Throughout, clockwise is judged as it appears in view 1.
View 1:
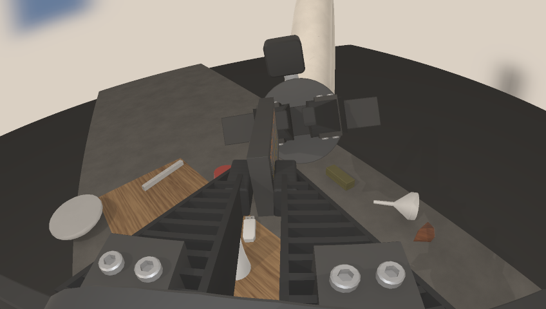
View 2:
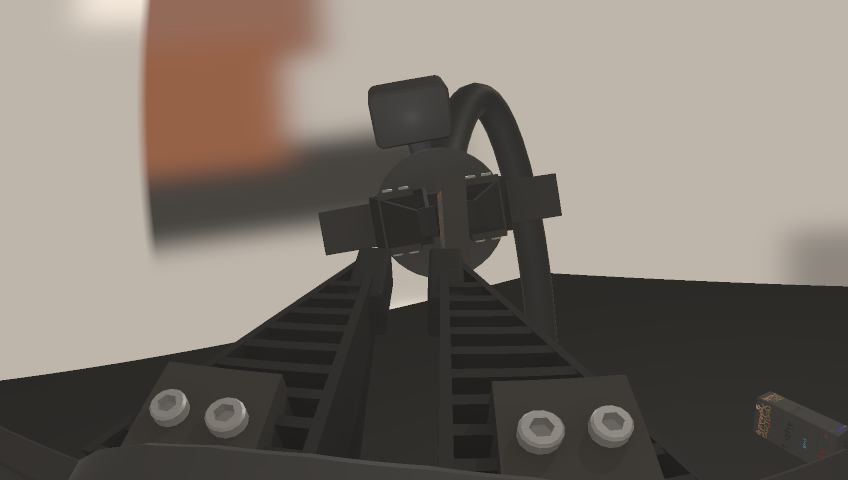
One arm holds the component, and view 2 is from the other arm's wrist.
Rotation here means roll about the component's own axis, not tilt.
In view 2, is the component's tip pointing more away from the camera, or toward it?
toward
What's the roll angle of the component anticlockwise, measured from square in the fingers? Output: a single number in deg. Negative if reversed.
5.8
